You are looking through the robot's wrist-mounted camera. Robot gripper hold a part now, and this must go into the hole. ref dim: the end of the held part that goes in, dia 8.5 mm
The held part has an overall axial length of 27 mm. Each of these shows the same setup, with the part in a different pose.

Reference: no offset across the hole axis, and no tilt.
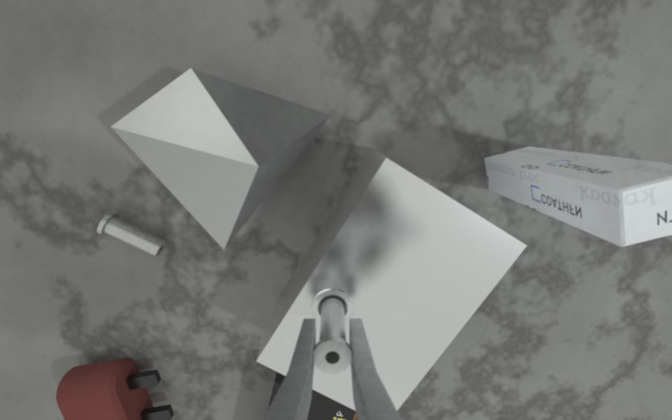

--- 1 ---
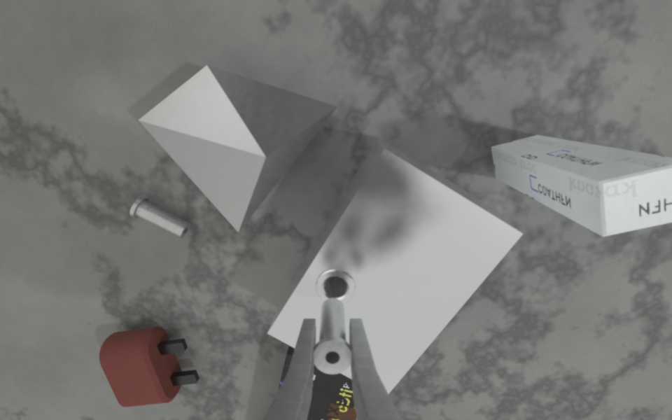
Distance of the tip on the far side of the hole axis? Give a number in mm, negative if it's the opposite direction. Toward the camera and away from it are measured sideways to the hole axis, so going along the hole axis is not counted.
1.8
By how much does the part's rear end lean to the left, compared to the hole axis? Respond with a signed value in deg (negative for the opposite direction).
-4
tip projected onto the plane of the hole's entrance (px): [335, 292]
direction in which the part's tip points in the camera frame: [-0.01, -0.25, 0.97]
